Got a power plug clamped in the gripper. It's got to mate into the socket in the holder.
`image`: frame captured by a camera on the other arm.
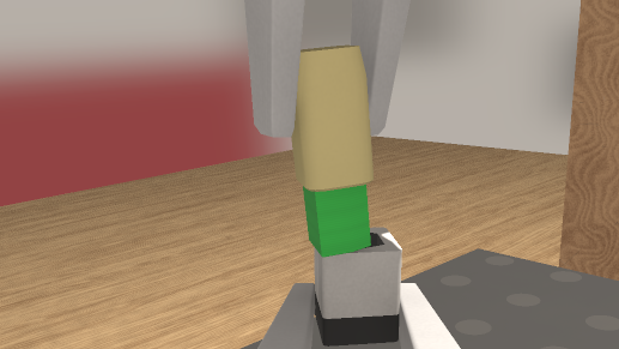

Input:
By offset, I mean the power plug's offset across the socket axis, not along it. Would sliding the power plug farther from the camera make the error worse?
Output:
No
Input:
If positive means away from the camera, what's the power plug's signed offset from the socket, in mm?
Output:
-6.6 mm
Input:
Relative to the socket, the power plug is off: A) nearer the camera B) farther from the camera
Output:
A
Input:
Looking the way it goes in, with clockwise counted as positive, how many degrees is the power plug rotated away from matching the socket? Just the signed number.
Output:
-7
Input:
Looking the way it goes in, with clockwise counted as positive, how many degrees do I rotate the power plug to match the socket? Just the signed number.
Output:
+7
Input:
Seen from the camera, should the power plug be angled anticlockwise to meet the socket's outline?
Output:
No
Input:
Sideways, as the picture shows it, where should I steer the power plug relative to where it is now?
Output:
Further right
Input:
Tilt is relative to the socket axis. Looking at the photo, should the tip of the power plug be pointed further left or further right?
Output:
It should be pointed further left.
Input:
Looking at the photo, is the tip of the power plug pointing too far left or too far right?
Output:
It's pointing too far right.
